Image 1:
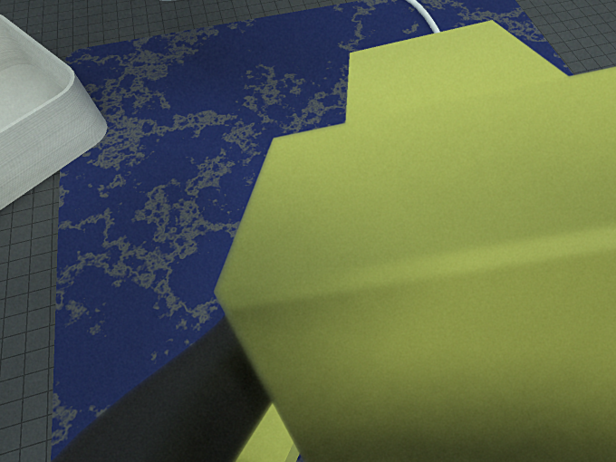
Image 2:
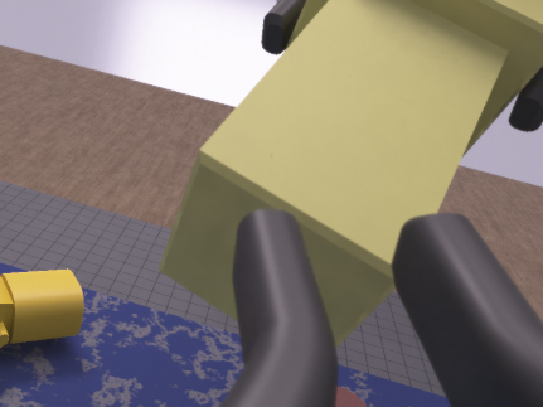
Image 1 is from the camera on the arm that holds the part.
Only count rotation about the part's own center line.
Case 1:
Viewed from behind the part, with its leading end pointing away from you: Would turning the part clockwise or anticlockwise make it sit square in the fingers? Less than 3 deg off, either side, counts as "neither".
clockwise
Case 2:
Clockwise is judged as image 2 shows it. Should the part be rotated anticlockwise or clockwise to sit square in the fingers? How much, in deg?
13 deg anticlockwise
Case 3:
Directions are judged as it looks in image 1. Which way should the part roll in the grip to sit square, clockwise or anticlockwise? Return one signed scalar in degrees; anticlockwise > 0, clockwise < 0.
-13
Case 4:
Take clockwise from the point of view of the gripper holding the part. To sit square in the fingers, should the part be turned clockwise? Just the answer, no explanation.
yes
